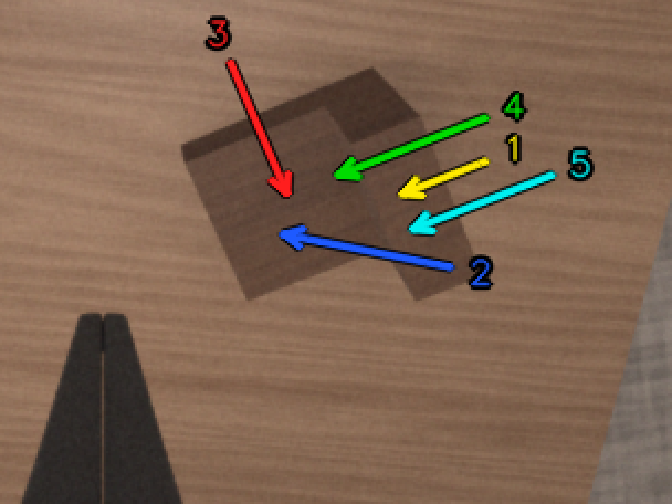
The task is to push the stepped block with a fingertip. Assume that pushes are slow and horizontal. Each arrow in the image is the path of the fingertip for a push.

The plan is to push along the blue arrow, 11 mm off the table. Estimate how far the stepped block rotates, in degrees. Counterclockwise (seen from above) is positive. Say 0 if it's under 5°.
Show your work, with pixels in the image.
The push goes from (450, 267) to (283, 234).
In the image, it goes mostly left.
The center of mass is at (342, 185). Projected to the push's height, it's at (337, 177).
The push's line passes below the center of mass.
Pushing left, below the center of mass, turns it clockwise.
Answer: -28
